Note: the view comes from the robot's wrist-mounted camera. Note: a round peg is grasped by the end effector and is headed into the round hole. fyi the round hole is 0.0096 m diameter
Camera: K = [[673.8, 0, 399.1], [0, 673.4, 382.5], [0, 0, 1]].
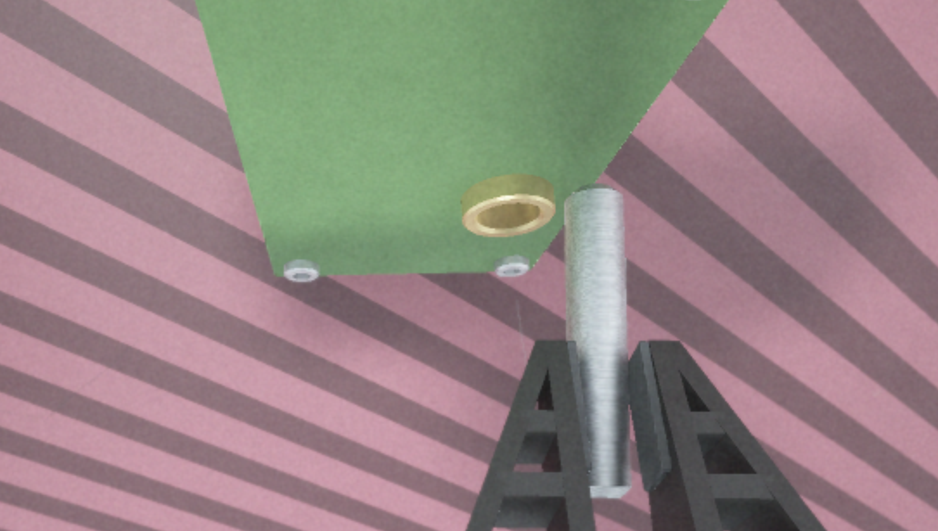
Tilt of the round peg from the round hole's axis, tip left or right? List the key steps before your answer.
Tip at (593, 191)
30 mm back along its center line: (598, 417)
If it were straight, that would be at (619, 415)
The difference has a component of 21.6 px left
At about 8.39 px/mm, that's 21.6 / 8.39 = 2.6 mm
Its tail end leans asin(2.6 / 30) = 5° that way, so its tip points right
So: right

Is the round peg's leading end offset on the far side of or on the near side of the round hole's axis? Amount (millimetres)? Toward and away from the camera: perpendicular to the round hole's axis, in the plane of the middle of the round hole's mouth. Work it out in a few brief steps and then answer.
Tip at (593, 191), round hole at (508, 219)
Gap along the axis ≈ 2.6 mm
Pushed straight in, it lands at (591, 173)
Its miss has a component of 31.8 px to the near side
Scale that way ≈ 3.1 px/mm
Offset = 31.8 / 3.1 = 10.3 mm
So: near side, 10.3 mm

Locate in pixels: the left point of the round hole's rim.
(477, 224)

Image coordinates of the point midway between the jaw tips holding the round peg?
(600, 354)

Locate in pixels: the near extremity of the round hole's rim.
(505, 205)

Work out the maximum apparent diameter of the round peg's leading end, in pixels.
38 px

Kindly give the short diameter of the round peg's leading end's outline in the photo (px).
16 px

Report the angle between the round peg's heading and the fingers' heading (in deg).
20 degrees

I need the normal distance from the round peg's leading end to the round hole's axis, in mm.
15.7 mm
